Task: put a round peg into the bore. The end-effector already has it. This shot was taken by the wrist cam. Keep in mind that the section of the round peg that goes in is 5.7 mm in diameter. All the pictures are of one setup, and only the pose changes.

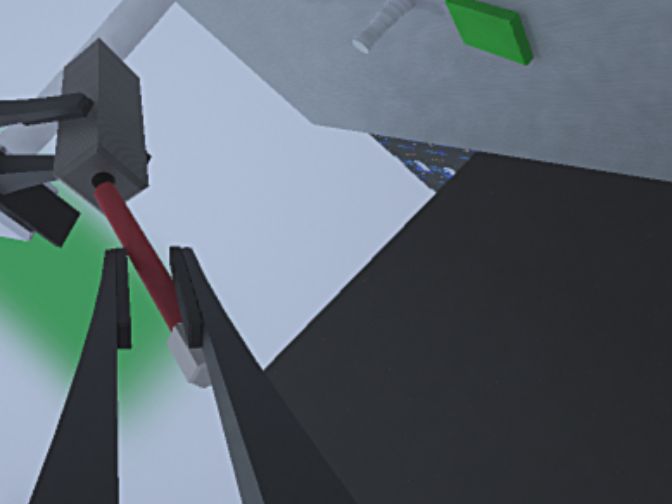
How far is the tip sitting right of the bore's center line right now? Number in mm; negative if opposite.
0
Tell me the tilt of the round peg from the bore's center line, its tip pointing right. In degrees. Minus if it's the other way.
-20
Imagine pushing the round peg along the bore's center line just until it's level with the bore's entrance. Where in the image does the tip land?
(103, 177)

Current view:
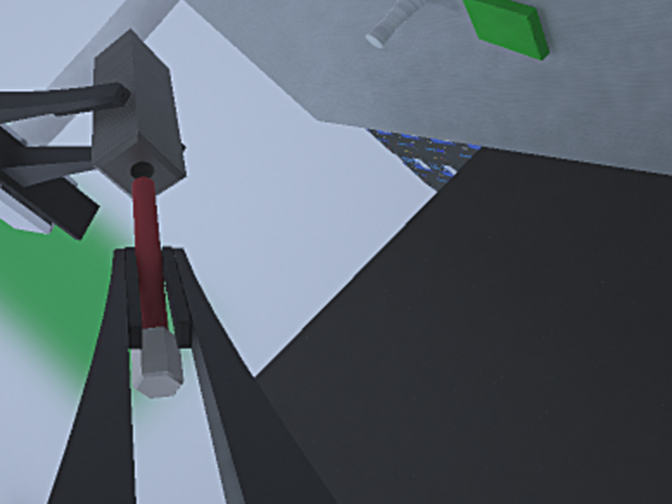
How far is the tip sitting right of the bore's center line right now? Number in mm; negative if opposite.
0
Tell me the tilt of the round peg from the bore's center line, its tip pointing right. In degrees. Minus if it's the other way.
0
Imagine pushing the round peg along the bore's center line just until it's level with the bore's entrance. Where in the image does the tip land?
(142, 171)

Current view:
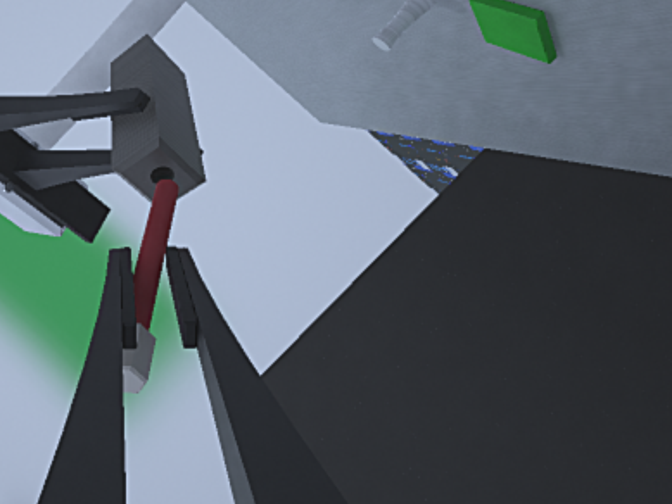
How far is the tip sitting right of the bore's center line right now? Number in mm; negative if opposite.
1
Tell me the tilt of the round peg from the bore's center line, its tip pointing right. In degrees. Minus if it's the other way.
13
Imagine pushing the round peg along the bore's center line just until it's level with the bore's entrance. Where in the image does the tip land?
(166, 171)
